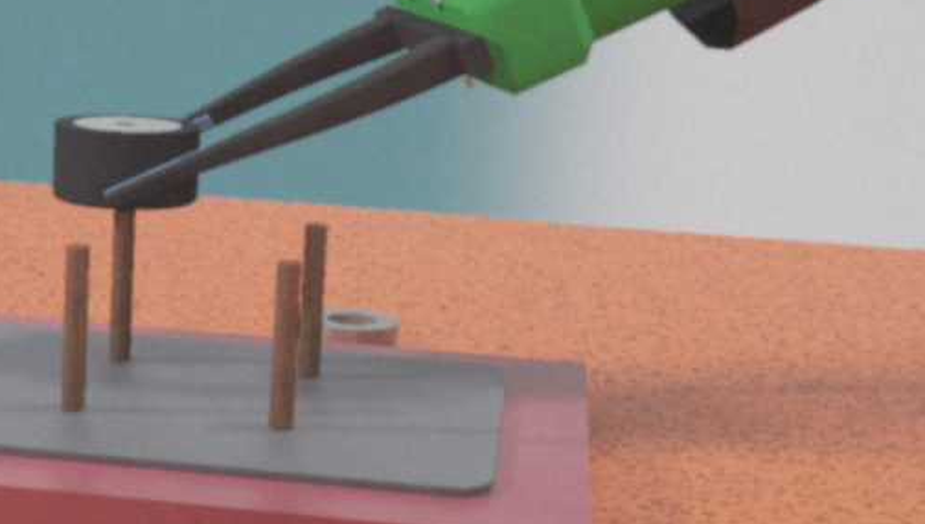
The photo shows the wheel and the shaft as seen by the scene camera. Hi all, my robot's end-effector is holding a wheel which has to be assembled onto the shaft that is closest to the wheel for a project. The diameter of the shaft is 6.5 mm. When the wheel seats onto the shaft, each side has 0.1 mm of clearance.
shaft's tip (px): (124, 210)
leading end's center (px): (125, 198)
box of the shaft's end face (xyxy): [113, 208, 135, 212]
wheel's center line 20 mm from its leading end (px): (127, 129)
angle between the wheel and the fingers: 65 degrees
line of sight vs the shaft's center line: 80 degrees
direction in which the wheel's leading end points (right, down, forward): [-0.04, 0.98, 0.20]
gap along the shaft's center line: 3.5 mm
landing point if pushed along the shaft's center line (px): (124, 210)
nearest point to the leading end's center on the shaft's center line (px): (125, 198)
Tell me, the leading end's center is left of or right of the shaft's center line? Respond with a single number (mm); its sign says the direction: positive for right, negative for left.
0.0
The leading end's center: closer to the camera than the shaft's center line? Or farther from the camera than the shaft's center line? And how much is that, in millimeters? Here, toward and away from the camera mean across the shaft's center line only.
Unclear from this view: probably between 9.0 mm closer and 4.0 mm farther. I'd look again from closer, or from another side.
